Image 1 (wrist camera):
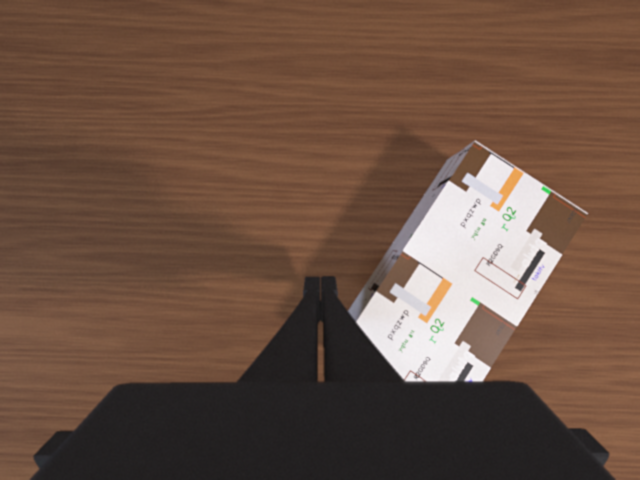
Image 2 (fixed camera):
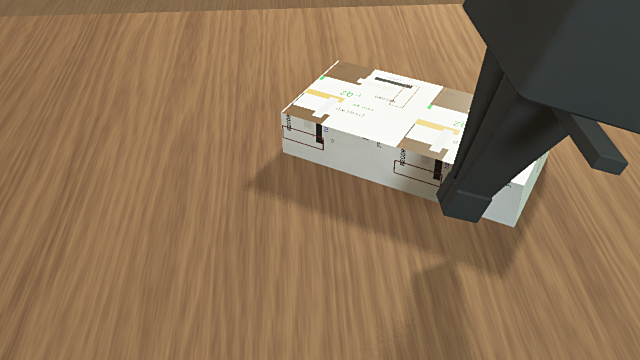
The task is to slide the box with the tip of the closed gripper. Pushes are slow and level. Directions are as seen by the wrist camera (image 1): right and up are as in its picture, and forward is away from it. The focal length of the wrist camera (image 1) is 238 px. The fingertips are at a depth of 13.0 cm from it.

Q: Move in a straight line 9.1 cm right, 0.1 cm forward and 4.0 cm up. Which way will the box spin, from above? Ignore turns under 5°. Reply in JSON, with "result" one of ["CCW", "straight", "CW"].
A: {"result": "CW"}

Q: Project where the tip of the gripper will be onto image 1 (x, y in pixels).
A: [485, 219]

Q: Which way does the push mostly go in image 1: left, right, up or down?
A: right
